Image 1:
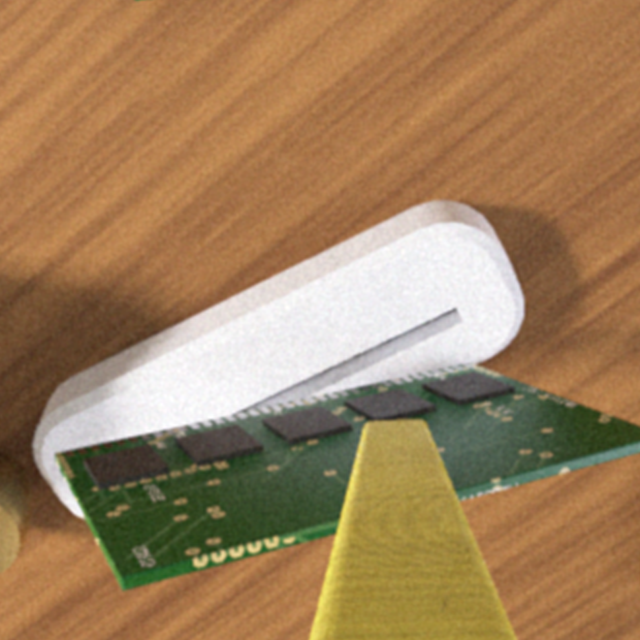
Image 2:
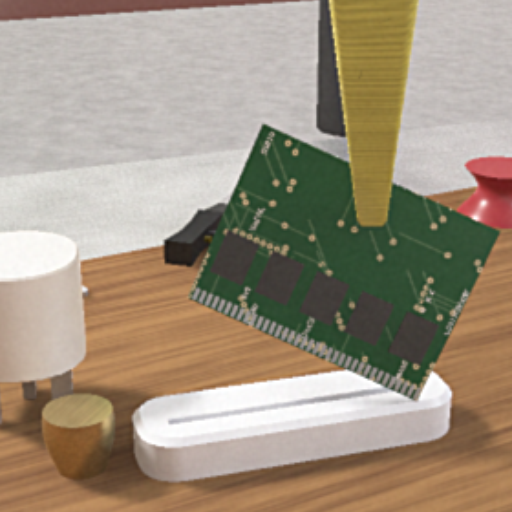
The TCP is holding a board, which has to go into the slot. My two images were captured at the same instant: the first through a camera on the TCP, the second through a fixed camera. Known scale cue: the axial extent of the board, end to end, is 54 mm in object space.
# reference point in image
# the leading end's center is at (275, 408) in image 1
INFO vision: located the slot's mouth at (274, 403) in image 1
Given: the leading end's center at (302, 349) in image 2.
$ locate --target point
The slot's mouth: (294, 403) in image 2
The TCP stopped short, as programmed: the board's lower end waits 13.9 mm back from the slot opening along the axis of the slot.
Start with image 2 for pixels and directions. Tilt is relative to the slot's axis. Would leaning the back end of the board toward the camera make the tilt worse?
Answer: No

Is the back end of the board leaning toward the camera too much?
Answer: No

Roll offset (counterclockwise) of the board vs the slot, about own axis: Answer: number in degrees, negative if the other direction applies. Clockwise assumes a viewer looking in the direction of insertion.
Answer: -24

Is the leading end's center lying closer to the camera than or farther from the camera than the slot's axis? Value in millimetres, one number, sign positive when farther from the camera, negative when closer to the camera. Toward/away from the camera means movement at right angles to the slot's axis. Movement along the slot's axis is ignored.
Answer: 7.1

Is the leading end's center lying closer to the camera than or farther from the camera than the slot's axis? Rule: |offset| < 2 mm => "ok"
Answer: farther

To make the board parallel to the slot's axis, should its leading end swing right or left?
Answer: right

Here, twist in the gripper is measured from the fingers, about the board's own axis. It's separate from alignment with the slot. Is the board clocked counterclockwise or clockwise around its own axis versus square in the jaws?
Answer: clockwise
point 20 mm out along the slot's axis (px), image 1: (270, 467)
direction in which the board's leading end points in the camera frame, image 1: [-0.36, -0.05, 0.93]
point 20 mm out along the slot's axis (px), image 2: (295, 340)
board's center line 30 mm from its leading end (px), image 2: (345, 255)
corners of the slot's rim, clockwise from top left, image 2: (167, 419), (411, 383), (415, 388), (169, 424)
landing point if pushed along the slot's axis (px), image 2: (301, 391)
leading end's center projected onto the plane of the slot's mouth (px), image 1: (278, 368)

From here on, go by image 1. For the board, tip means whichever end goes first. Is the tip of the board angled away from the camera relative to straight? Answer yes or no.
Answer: yes

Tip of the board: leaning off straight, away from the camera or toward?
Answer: Away
